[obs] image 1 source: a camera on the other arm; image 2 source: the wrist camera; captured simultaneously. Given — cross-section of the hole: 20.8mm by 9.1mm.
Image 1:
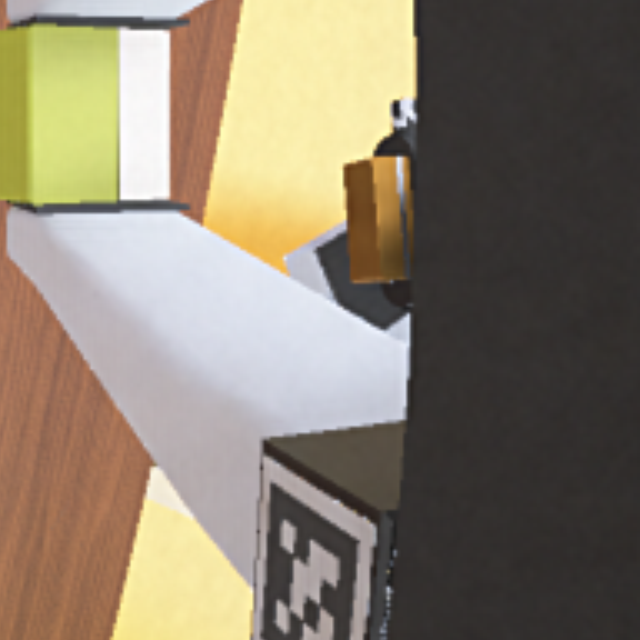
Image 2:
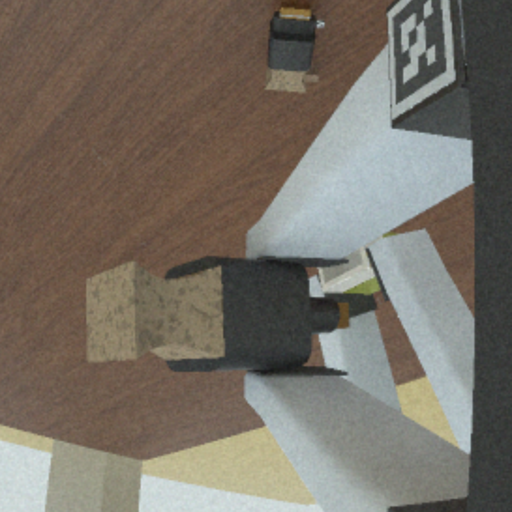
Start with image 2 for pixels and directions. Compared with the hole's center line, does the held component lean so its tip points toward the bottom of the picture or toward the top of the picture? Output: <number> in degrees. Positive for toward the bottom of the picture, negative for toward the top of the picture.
0.4

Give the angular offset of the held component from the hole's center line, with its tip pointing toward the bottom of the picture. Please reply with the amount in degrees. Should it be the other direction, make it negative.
0.4

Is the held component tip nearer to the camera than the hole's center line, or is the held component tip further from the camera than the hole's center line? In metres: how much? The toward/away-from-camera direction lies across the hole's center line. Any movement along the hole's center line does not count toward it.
nearer, 0.023 m

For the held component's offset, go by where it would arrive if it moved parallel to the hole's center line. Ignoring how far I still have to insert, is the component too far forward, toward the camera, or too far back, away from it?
It's too far forward.

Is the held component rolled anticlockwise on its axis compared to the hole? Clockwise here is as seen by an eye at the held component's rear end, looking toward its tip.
no

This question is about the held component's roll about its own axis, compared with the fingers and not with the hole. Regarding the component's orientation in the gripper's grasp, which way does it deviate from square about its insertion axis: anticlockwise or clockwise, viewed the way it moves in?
Anticlockwise

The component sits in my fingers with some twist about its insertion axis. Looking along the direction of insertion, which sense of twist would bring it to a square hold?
Clockwise

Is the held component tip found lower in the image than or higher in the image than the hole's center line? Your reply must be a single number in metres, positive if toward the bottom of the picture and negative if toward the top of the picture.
0.018

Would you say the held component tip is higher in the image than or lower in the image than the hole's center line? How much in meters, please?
lower, 0.018 m

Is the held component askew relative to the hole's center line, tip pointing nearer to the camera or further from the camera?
further

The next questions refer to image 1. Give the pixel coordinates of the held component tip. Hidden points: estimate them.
(361, 220)

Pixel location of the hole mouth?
(144, 114)

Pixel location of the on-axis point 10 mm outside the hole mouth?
(195, 114)

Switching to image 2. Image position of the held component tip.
(327, 318)

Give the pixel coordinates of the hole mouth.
(340, 261)

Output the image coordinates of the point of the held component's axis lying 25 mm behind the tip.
(256, 317)

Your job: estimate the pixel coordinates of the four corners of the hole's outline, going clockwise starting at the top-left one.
(320, 259), (357, 237), (363, 263), (324, 283)

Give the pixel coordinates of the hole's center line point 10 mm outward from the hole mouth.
(317, 259)

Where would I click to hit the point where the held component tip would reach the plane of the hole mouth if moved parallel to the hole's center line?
(386, 318)

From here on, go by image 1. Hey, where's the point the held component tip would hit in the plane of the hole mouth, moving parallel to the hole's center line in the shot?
(242, 230)
